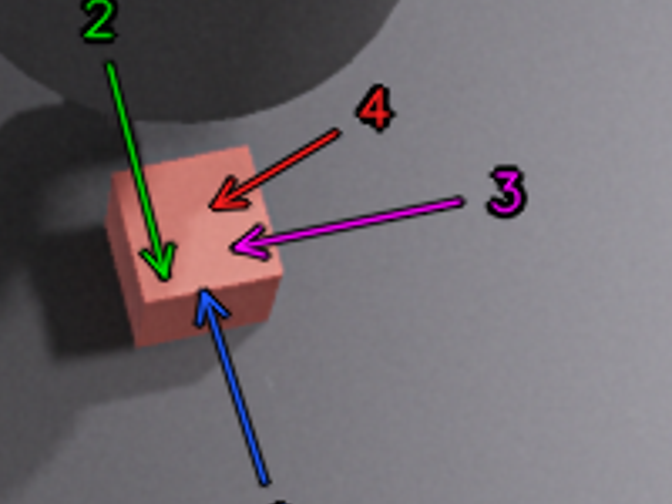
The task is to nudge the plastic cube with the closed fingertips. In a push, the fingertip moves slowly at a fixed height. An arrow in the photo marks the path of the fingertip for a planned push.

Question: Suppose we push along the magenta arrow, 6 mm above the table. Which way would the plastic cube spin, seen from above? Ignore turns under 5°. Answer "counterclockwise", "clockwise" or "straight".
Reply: straight
